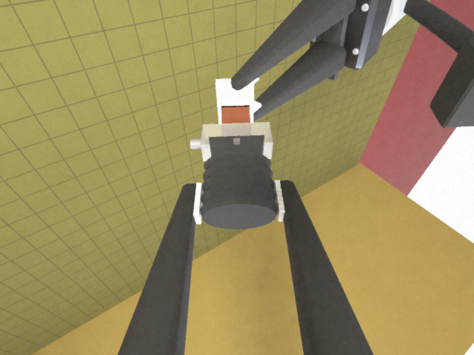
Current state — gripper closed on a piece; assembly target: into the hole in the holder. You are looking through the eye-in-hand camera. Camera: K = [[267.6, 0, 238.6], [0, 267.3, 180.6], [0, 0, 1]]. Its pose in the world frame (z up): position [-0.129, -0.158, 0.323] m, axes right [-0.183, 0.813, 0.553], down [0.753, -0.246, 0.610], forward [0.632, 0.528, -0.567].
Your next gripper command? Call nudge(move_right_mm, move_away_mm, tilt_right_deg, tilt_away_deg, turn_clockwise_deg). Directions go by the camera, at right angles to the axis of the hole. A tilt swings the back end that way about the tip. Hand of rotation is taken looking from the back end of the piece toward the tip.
nudge(0.0, -0.2, 0, 0, 0)
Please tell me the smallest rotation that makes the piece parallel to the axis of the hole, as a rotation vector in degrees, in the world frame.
[0, 0, 0]
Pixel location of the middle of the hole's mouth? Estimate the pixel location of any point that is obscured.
(235, 113)
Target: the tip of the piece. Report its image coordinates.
(235, 113)
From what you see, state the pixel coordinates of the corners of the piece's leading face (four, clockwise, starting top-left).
(222, 107), (248, 106), (248, 120), (223, 120)
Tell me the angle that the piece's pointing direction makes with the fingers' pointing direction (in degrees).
0
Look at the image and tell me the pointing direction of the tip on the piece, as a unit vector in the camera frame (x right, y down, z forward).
[-0.03, -0.74, 0.68]
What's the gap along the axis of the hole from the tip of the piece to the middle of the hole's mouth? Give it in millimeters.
0 mm
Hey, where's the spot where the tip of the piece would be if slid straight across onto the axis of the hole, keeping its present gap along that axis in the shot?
(235, 113)
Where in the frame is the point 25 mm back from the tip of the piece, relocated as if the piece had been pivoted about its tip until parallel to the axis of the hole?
(236, 138)
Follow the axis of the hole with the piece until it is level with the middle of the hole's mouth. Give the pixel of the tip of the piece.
(235, 113)
